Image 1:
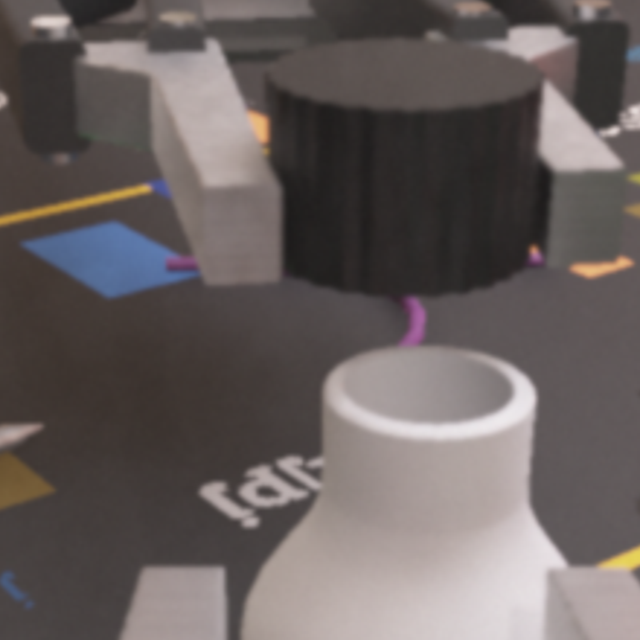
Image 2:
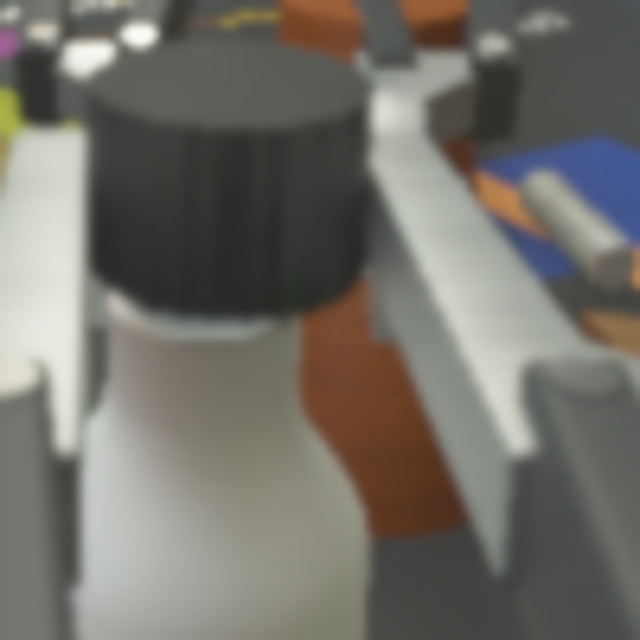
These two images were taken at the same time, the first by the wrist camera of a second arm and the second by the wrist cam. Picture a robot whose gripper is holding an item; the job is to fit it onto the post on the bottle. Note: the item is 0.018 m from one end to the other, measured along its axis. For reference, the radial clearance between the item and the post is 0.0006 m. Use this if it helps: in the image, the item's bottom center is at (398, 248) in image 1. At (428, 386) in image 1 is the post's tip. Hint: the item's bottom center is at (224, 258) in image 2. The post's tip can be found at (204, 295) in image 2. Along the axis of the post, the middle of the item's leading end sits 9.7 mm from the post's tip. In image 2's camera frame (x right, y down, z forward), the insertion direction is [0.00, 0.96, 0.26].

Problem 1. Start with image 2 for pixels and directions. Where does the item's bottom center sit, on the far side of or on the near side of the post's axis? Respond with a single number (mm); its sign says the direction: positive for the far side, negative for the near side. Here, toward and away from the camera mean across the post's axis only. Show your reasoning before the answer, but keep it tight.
Image 2: bottom at (224, 258), post at (204, 295)
Image 1: bottom at (398, 248), post at (428, 386)
Let g be the gap along the axis, d the offset away from image 2's camera, and s the offset to the right in image 2
s ≈ 2.0 mm
In image 2 it looks 3.5 mm out along the axis: 0.9 g + 0.44 d = 3.5
In image 1 it looks 13.6 mm out along the axis: 0.9 g - 0.42 d - 0.06 s = 13.6
Solving: g = 9.7 mm, d = -11.9 mm
Answer: -11.9

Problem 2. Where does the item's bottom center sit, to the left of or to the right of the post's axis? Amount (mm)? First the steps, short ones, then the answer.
Bottom at (224, 258), post at (204, 295)
Gap along the axis ≈ 9.7 mm
Pushed straight on, it lands at (222, 351)
Its miss has a component of 19.6 px right
Scale that way ≈ 10.03 px/mm
Offset = 19.6 / 10.03 = 2.0 mm
Answer: 2.0 mm right
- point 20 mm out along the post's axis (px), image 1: (438, 186)
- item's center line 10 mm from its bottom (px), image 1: (401, 150)
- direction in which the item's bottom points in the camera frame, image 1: [0.01, 0.89, 0.45]
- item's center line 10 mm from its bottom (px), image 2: (227, 159)
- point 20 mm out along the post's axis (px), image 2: (208, 113)
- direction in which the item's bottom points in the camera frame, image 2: [0.00, 0.96, 0.26]
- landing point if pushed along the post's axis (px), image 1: (394, 337)

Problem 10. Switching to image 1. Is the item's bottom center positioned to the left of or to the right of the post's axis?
left

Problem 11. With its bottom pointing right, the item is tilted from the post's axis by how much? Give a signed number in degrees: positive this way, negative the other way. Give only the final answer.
0
